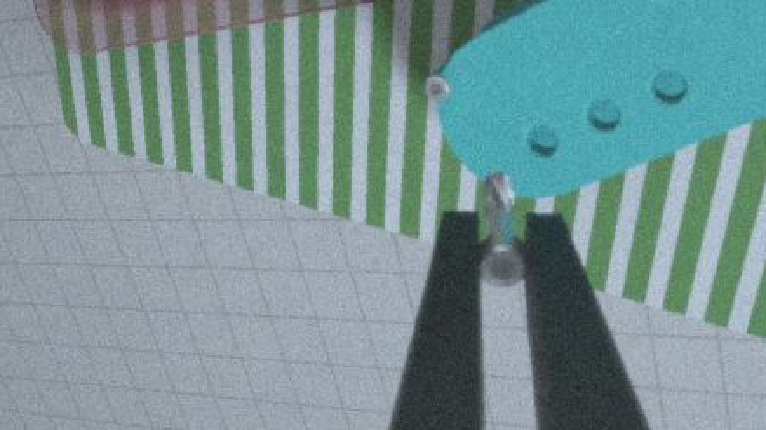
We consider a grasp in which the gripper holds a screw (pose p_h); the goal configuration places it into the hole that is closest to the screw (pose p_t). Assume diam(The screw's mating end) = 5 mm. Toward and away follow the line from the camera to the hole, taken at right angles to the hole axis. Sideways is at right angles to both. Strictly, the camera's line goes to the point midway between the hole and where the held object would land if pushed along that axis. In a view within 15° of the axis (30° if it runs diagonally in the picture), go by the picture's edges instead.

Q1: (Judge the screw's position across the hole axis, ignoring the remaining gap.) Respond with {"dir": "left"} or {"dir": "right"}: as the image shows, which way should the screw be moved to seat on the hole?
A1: {"dir": "right"}
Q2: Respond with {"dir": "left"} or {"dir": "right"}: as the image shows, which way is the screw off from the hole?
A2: {"dir": "left"}
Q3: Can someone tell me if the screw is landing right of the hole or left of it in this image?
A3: It's landing left of it.
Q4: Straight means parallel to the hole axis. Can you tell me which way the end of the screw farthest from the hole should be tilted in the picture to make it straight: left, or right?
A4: Left
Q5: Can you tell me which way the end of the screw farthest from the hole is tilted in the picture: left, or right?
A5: Right
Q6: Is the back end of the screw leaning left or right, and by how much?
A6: Right, 17°
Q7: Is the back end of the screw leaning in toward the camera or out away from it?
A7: toward
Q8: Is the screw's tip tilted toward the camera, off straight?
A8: No.
